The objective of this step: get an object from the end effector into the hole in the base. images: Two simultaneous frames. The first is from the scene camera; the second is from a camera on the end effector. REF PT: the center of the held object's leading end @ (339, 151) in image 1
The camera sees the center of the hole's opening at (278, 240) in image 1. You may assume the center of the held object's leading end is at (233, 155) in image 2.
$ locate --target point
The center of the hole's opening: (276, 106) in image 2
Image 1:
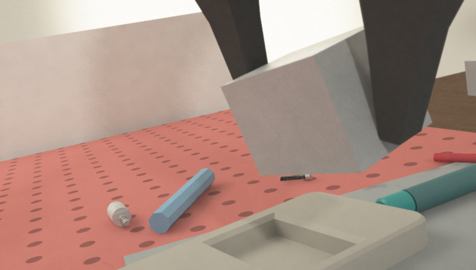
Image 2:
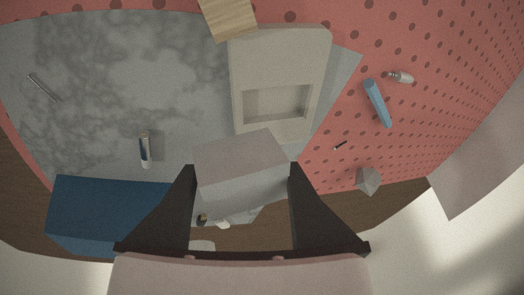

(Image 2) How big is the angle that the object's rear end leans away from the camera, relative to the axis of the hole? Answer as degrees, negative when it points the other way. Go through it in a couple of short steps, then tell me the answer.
Leading end at (233, 155)
30 mm back along its center line: (247, 190)
If it were straight, that would be at (240, 198)
The difference has a component of 4.1 px towards the camera
At about 0.82 px/mm, that's 4.1 / 0.82 = 5.0 mm
Its rear end leans asin(5.0 / 30) = 10° that way, so its leading end points away from the camera
Answer: -10

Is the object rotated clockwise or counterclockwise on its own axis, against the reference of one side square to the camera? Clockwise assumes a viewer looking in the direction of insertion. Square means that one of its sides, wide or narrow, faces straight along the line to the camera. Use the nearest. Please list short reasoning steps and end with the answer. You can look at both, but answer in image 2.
Across its leading end, its midline runs from (196, 165) to (268, 146)
Square to the camera, that would run from (198, 169) to (267, 142)
So it's rolled about 9° clockwise
Answer: Clockwise

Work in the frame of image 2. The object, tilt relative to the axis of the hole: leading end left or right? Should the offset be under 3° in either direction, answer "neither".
Left
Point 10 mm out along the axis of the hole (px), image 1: (274, 215)
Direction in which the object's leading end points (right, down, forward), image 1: [0.41, 0.90, 0.15]
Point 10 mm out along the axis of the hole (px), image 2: (279, 115)
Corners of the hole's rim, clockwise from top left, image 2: (242, 92), (311, 86), (303, 118), (244, 126)
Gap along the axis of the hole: 37.5 mm
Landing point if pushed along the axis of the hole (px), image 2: (226, 115)
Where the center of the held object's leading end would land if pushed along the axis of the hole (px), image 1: (356, 264)

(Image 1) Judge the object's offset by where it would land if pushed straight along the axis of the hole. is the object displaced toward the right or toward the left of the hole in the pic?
toward the right

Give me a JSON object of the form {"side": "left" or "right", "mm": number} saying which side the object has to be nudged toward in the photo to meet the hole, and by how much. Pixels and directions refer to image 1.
{"side": "left", "mm": 25.1}
